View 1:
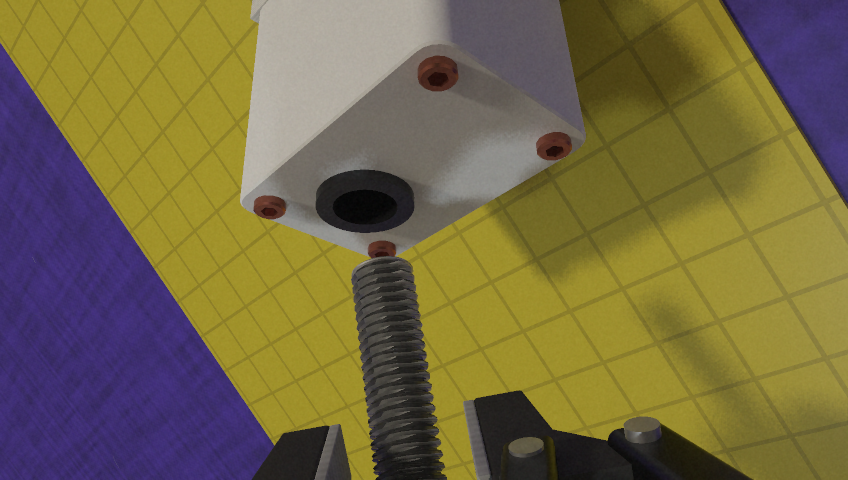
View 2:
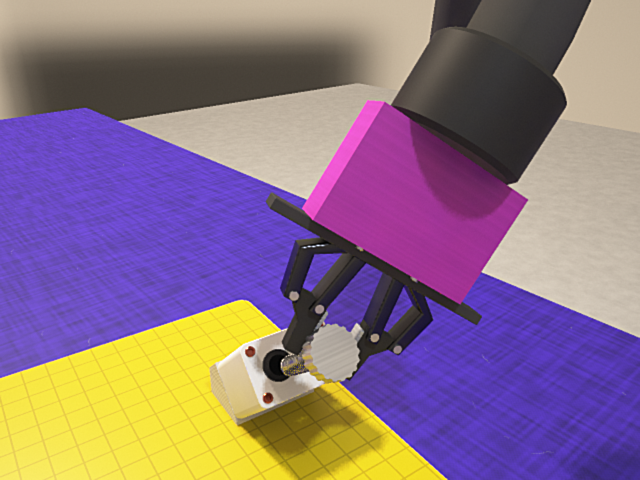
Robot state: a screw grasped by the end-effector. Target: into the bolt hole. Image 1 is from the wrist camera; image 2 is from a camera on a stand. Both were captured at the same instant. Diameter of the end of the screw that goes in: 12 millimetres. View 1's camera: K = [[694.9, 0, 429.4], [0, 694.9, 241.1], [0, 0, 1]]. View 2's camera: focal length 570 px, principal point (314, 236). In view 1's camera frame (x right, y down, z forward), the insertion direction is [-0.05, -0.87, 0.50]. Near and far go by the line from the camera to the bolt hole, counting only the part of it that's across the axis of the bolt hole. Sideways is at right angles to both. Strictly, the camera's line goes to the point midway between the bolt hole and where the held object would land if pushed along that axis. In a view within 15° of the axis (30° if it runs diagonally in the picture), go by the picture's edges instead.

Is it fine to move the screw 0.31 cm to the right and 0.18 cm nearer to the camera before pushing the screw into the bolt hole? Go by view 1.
Not yet. That move goes the wrong way. Tilt the screw's rear end 6.3 degrees to the left, pivoting on its leading end. Move the screw 0.31 cm to the left and 0.18 cm nearer to the camera. Then slide it straight in.
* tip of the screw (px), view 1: (381, 270)
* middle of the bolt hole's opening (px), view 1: (365, 207)
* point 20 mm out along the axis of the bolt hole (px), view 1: (365, 301)
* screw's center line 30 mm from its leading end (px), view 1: (403, 427)
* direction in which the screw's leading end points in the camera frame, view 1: [-0.16, -0.86, 0.49]
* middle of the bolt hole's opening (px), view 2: (278, 364)
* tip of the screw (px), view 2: (289, 366)
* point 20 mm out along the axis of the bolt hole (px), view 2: (291, 358)
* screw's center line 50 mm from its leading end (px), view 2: (334, 352)
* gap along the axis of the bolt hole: 1.29 cm
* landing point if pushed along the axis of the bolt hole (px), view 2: (282, 370)
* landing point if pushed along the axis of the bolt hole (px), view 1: (381, 212)
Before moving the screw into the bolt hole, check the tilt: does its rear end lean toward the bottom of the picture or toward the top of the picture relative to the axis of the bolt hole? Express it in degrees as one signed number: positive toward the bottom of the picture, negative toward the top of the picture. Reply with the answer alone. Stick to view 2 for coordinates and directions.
5.1
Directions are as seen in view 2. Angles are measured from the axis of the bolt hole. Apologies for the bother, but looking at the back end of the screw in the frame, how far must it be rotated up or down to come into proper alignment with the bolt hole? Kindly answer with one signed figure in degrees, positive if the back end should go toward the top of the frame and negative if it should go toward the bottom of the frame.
+5.1°
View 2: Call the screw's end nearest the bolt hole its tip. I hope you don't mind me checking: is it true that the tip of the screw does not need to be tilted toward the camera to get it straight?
Yes
